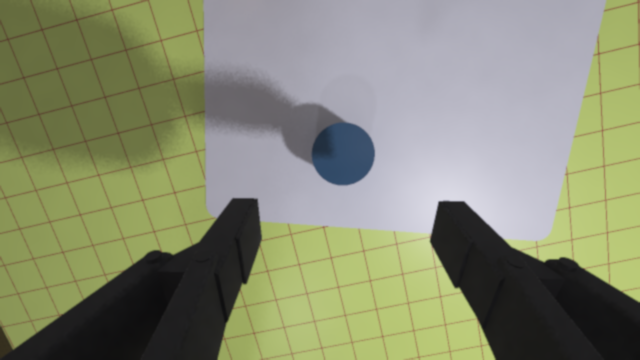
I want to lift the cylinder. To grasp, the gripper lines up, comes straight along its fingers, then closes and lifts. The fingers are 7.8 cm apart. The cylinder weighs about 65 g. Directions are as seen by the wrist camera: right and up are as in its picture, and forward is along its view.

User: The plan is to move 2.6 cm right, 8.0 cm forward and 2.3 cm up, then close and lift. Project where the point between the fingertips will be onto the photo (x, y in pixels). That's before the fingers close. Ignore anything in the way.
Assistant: (370, 173)

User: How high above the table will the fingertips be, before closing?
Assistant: 4.2 cm

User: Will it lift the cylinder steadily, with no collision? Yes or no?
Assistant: No

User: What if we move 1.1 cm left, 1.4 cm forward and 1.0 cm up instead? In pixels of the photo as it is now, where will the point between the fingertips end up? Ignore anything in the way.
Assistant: (321, 197)

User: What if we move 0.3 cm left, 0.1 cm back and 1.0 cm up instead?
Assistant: (339, 197)

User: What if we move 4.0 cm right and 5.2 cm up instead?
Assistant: (435, 104)

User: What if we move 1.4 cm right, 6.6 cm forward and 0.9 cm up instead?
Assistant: (356, 192)
